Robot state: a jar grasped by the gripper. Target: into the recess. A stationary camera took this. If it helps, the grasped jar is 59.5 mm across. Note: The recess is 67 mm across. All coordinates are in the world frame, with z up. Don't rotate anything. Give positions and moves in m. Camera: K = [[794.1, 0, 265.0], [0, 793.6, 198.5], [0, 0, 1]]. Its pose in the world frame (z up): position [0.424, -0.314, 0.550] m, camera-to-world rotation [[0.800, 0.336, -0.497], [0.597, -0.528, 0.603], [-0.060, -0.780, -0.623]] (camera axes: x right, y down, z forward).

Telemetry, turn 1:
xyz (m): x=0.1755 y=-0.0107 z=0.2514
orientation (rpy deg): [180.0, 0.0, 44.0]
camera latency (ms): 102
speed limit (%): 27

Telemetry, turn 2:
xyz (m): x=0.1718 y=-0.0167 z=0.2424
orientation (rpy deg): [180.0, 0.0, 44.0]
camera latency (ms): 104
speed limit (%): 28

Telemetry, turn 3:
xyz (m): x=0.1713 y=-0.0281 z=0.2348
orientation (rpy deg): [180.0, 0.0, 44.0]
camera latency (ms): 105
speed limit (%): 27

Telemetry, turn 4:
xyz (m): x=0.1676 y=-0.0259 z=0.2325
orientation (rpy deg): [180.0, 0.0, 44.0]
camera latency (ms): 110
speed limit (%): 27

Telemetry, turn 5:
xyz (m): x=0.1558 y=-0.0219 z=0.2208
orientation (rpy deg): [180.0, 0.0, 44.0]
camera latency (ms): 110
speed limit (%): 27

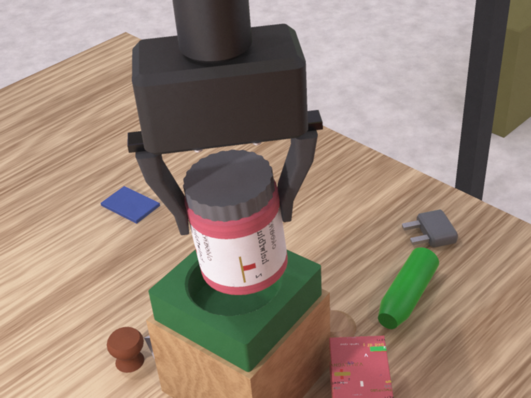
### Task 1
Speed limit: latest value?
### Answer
27%

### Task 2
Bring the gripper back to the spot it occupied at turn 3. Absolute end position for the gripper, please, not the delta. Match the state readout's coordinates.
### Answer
x=0.1713 y=-0.0281 z=0.2348

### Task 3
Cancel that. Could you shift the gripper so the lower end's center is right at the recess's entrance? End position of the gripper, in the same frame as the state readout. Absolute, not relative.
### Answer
x=0.1380 y=-0.0157 z=0.1918

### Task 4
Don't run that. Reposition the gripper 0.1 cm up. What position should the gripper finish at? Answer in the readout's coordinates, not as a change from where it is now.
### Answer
x=0.1558 y=-0.0219 z=0.2218
